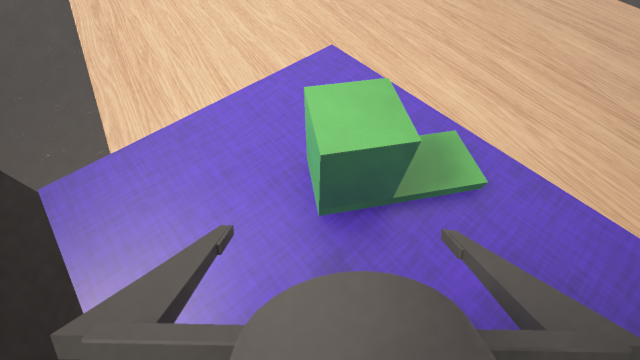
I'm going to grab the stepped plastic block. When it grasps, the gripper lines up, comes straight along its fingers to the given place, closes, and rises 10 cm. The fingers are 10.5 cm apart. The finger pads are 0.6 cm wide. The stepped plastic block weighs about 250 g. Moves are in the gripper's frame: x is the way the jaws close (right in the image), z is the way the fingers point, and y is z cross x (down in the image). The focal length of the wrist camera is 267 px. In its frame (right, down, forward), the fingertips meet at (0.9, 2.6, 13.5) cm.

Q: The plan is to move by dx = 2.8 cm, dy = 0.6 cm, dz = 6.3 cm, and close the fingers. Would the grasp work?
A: No

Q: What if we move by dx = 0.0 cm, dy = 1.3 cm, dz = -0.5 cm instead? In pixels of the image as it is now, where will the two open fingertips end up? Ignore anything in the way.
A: (232, 257) and (441, 261)

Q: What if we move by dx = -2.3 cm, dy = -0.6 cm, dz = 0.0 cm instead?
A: (187, 218) and (397, 222)
